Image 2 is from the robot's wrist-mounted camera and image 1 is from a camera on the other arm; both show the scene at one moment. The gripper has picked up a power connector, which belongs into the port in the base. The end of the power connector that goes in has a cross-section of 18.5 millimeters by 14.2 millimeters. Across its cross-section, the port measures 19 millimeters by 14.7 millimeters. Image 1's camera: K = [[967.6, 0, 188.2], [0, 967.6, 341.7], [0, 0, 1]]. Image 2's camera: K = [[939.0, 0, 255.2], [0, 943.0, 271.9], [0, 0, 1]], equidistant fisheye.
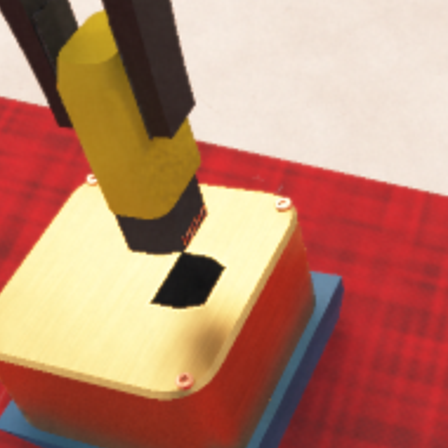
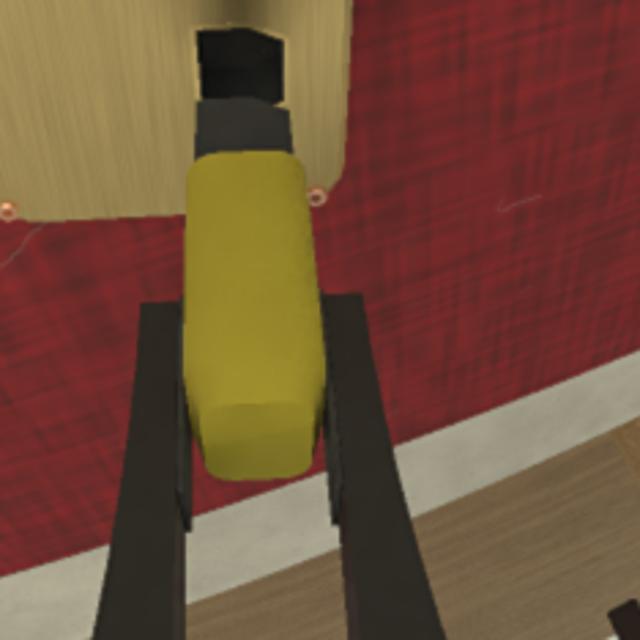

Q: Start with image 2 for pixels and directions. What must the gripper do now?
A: It's lined up and straight, so guide it straight in.
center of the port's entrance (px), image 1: (190, 281)
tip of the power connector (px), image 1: (171, 229)
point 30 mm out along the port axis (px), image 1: (158, 193)
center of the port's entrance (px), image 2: (241, 72)
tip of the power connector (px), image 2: (244, 142)
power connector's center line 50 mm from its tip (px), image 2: (256, 415)
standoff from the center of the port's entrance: 18.4 mm
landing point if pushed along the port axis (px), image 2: (241, 72)
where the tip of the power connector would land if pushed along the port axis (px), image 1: (190, 281)
